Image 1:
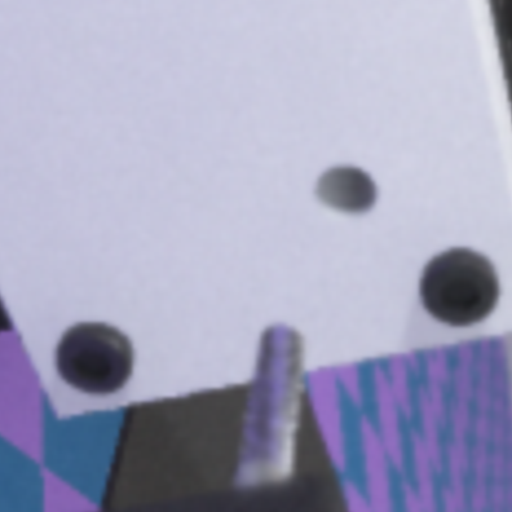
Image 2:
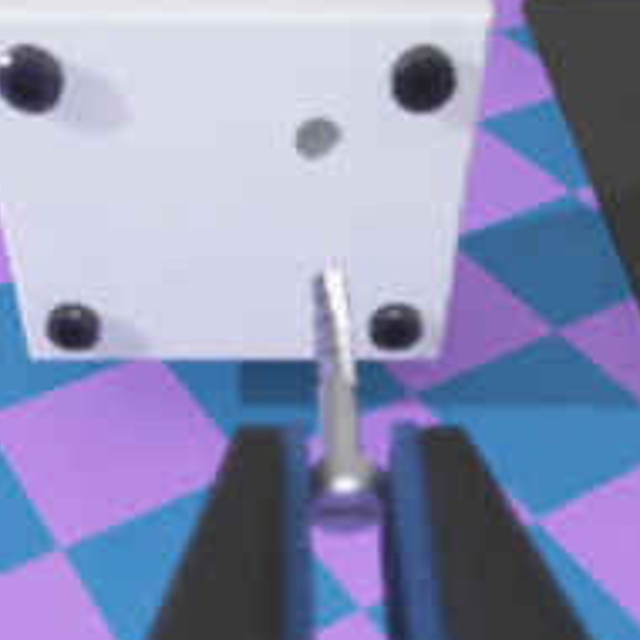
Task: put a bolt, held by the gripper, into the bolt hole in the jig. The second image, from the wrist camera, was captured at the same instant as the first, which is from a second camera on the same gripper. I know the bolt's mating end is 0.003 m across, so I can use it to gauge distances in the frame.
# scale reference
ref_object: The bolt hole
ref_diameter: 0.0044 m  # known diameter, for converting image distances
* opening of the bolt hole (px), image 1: [345, 193]
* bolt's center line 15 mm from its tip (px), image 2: [338, 408]
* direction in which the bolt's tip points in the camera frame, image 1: [0.01, -0.61, 0.79]

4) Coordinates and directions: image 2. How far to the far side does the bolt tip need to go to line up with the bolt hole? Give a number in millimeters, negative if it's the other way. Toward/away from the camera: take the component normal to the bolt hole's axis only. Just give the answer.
-3.3

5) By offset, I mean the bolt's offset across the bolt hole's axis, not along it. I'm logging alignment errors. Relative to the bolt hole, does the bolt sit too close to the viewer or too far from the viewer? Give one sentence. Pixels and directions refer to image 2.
It sits too far from the viewer.
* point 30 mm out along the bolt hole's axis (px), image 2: [330, 357]
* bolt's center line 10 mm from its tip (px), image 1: [267, 445]
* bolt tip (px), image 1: [283, 341]
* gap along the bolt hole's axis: 16.8 mm
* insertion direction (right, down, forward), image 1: [0.00, -0.59, 0.80]
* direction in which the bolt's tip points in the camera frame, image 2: [-0.01, -0.75, 0.66]
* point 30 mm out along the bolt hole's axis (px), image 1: [320, 463]
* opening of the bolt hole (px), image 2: [318, 140]
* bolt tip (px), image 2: [328, 281]
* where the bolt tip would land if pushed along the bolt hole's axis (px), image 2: [322, 171]
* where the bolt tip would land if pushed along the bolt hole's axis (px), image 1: [302, 208]

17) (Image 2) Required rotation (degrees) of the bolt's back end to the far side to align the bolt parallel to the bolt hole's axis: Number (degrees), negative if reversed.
-1
